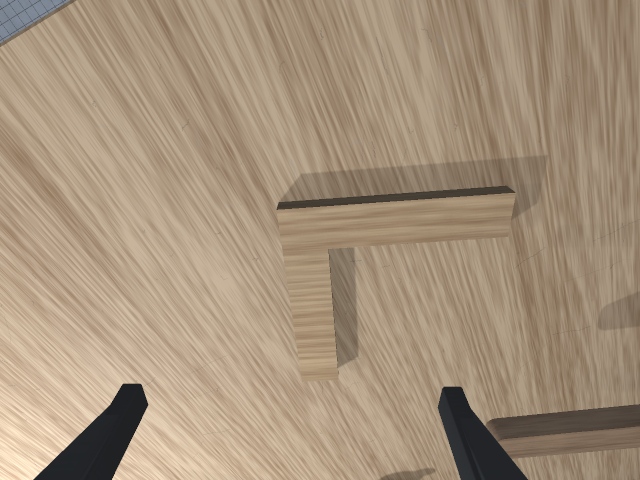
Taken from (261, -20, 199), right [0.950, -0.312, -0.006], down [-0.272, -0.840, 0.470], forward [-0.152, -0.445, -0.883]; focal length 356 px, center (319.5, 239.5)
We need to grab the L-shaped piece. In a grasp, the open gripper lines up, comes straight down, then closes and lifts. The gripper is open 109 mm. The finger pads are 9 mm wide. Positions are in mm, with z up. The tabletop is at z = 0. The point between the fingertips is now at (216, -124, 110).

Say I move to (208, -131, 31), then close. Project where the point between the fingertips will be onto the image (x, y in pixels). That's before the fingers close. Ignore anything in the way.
(293, 289)

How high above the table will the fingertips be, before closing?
31 mm

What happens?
The fingers miss it, and close on air.

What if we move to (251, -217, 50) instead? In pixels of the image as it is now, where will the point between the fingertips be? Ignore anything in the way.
(405, 398)

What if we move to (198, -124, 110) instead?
(248, 406)

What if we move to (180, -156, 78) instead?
(251, 396)

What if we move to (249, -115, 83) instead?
(365, 309)

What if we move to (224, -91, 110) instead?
(280, 325)

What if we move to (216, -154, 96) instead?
(318, 412)

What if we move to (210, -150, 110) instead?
(300, 440)
